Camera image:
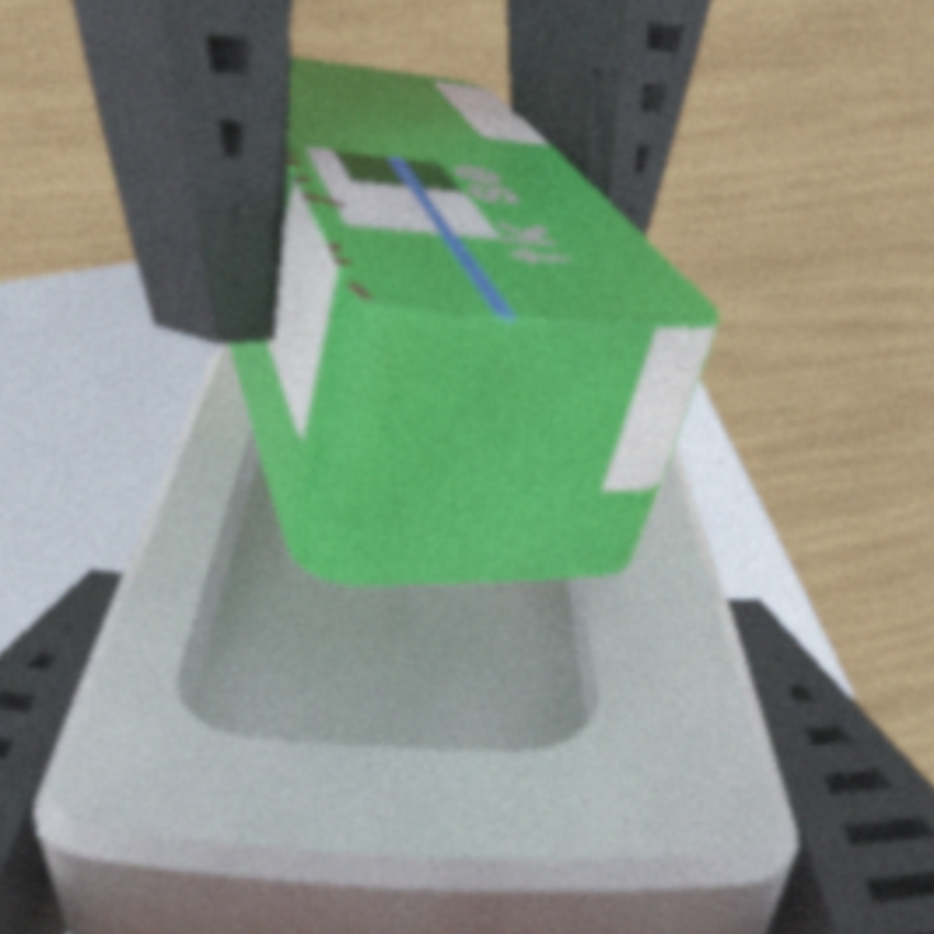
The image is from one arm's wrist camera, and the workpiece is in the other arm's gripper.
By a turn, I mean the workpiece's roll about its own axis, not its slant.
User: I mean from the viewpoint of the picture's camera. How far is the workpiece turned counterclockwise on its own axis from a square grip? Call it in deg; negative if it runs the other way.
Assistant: -19
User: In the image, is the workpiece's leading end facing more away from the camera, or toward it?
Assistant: away
